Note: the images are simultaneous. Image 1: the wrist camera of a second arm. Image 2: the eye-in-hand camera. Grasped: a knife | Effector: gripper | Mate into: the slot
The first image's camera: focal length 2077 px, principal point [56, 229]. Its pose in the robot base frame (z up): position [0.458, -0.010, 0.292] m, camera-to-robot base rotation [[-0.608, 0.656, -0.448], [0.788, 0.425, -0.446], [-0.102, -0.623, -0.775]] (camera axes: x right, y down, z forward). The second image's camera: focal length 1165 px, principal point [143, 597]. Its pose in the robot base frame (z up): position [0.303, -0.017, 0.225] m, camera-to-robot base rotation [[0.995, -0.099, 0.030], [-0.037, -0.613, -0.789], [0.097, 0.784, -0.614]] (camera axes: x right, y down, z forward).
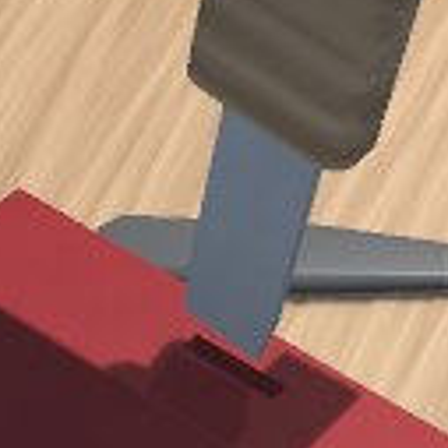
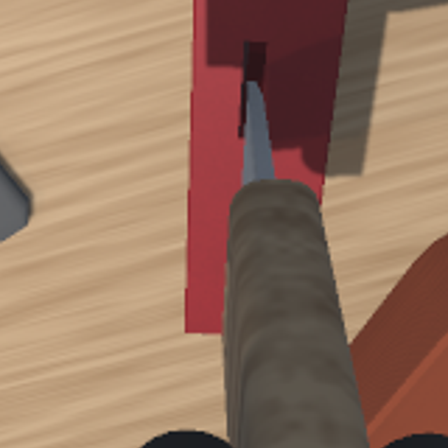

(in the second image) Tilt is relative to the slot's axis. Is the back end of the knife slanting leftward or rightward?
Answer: It slants rightward.
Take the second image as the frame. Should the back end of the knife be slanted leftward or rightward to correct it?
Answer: It should be slanted leftward.
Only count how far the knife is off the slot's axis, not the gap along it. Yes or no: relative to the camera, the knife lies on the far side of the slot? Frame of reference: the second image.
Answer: Yes
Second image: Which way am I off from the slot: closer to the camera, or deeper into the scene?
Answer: Deeper into the scene.
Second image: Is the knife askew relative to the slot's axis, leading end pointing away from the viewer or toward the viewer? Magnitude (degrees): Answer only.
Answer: away, 9°
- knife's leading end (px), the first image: [223, 333]
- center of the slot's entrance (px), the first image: [233, 366]
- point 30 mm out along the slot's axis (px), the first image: [255, 196]
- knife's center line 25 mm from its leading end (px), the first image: [252, 215]
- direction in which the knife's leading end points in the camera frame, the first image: [-0.08, 0.62, 0.78]
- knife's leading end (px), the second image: [249, 123]
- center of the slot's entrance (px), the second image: [252, 91]
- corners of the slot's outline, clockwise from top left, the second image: [244, 40], [267, 42], [259, 139], [237, 138]
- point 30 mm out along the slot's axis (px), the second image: [238, 210]
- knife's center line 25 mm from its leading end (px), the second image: [258, 198]
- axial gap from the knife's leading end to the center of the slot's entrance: 4.6 mm
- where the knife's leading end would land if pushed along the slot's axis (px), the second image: [251, 106]
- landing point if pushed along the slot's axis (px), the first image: [220, 358]
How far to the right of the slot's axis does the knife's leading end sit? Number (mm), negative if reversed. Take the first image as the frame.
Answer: -1.9
